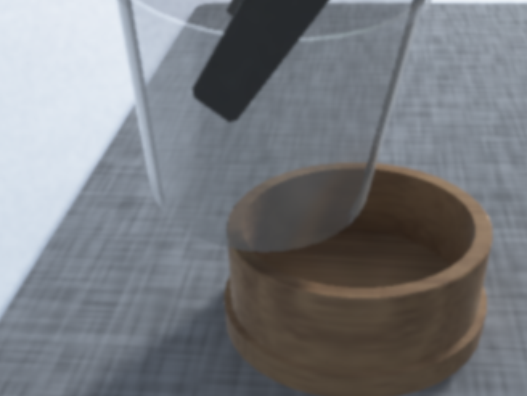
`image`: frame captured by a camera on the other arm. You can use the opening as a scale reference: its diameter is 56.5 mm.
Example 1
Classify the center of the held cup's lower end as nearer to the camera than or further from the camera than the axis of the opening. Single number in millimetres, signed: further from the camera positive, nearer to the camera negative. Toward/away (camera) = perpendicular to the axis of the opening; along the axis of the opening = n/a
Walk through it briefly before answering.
Leading end at (259, 175), opening at (357, 221)
Gap along the axis ≈ 13.1 mm
Pushed straight in, it lands at (261, 225)
Its miss has a component of 3.7 px nearer to the camera
Scale that way ≈ 2.11 px/mm
Offset = 3.7 / 2.11 = 1.8 mm
So: -1.8
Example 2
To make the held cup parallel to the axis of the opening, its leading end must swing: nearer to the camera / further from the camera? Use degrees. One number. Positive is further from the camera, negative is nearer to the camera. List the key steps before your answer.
If it were straight, the held cup would be seen about 63° from end-on
It's seen about 52° from end-on
Its tail end leans 63 - 52 = 11° nearer to the camera, so its leading end points further from the camera
So: -11
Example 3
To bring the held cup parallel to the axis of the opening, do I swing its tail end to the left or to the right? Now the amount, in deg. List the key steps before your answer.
Leading end at (259, 175)
20 mm back along its center line: (263, 97)
If it were straight, that would be at (256, 88)
The difference has a component of 8.5 px to the right
At about 4.69 px/mm, that's 8.5 / 4.69 = 1.8 mm
Its tail end leans asin(1.8 / 20) = 5° that way, so its leading end points to the left
So: 5° left
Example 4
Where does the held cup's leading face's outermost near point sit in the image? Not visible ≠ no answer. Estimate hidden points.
(252, 251)
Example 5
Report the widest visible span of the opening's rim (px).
233
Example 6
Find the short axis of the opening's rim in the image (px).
119
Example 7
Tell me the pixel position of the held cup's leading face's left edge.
(151, 168)
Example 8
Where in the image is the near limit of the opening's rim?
(363, 288)
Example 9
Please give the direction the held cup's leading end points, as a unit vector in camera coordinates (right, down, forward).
[-0.05, 0.60, 0.80]
